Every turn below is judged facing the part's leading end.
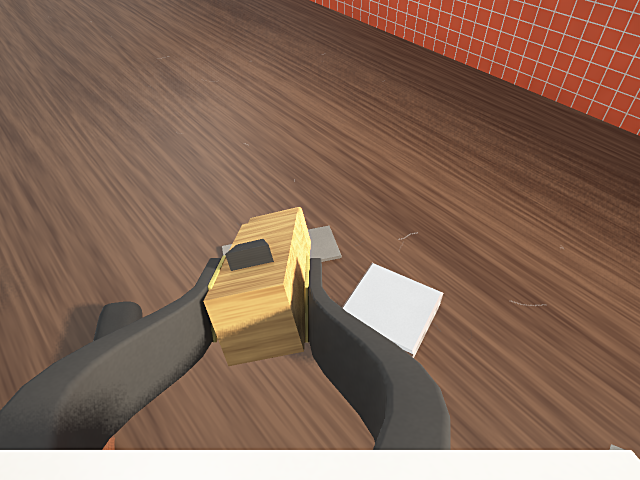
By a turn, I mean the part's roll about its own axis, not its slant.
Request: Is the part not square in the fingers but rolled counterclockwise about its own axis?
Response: No
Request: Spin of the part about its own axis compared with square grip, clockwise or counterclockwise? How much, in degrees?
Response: Clockwise, 14.0 degrees
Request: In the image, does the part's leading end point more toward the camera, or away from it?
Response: Away
